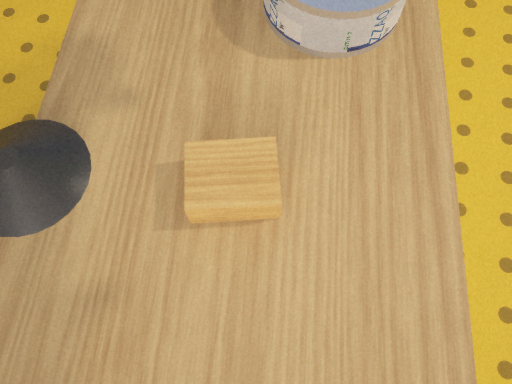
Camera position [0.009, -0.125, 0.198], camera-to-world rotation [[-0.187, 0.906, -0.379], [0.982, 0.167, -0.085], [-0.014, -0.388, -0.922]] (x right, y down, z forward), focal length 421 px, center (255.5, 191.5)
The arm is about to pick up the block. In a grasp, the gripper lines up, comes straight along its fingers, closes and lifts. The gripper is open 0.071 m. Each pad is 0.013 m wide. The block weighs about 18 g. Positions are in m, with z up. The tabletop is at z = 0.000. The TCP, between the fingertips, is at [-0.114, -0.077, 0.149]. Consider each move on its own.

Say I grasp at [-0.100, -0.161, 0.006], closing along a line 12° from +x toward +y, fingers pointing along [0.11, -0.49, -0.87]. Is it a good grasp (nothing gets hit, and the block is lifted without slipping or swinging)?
No

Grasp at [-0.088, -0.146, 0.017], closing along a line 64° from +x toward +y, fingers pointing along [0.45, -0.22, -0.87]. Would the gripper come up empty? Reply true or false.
true

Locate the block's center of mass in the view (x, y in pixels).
[232, 180]
